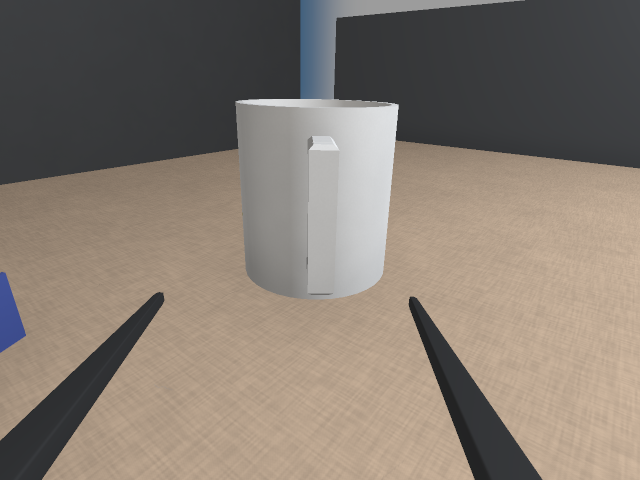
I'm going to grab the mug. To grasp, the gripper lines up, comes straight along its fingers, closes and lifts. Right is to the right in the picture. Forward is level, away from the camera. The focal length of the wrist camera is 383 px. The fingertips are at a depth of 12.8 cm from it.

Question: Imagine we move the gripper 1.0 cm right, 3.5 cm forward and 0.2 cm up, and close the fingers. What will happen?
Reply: The fingers miss it, and close on air.

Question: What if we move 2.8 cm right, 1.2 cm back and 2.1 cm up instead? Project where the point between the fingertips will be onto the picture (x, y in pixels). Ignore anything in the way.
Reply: (381, 256)

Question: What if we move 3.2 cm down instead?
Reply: (287, 375)
